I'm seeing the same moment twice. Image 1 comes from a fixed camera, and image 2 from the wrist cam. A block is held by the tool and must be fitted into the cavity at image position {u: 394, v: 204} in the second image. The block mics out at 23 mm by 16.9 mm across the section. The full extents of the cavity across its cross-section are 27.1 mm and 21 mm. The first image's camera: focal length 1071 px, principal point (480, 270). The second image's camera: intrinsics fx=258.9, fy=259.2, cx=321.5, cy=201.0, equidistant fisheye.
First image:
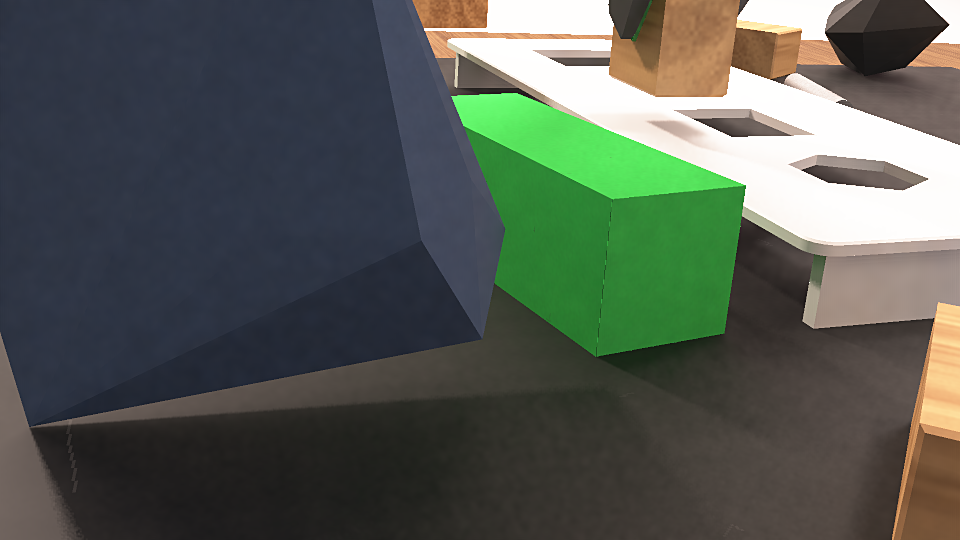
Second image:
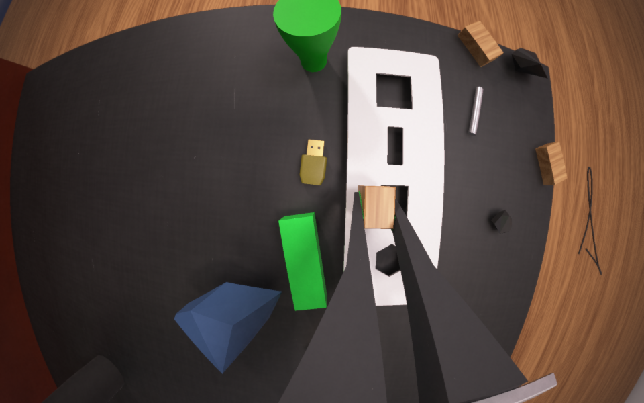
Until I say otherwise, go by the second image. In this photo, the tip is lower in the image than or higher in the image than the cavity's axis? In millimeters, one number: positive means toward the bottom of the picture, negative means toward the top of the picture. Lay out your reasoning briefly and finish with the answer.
Tip at (369, 202), cavity at (394, 204)
Gap along the axis ≈ 7.8 mm
Pushed straight in, it lands at (367, 201)
Its miss has a component of 2.2 px toward the top of the picture
Scale that way ≈ 1.4 px/mm
Offset = 2.2 / 1.4 = 1.6 mm
Final answer: -1.6
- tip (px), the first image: (665, 87)
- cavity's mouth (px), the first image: (741, 121)
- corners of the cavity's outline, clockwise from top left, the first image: (671, 109), (750, 108), (816, 135), (731, 137)
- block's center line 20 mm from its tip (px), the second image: (374, 205)
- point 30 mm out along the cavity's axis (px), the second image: (406, 208)
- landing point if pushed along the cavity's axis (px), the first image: (661, 122)
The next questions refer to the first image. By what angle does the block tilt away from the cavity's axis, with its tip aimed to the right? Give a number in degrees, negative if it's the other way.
0
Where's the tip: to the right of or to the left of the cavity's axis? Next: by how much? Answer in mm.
17.4 mm left
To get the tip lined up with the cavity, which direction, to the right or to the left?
right
